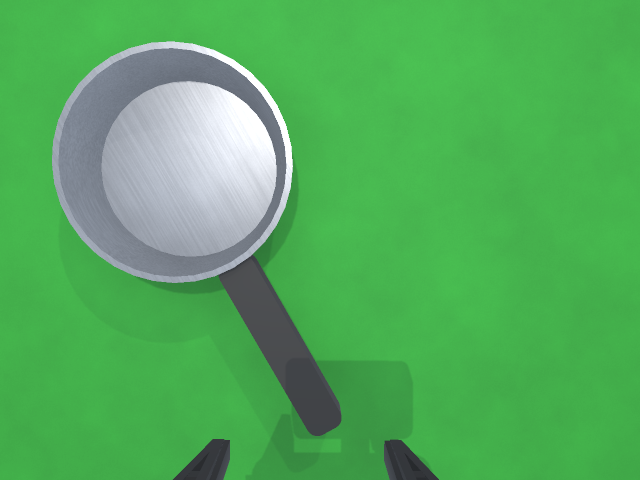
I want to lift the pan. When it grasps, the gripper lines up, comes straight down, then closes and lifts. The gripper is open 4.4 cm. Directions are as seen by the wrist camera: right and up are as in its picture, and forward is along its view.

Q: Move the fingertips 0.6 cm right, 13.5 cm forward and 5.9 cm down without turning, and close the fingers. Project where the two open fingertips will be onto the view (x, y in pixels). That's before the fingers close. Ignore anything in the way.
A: [287, 435] and [360, 435]

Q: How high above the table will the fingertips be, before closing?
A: 2.4 cm

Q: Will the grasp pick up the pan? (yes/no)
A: no

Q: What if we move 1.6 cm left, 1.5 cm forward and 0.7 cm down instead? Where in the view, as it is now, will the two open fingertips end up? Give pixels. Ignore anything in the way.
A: [190, 448] and [327, 449]

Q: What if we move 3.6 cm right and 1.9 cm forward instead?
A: [352, 420] and [483, 420]

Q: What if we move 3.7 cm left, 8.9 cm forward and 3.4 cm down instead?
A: [193, 427] and [282, 427]
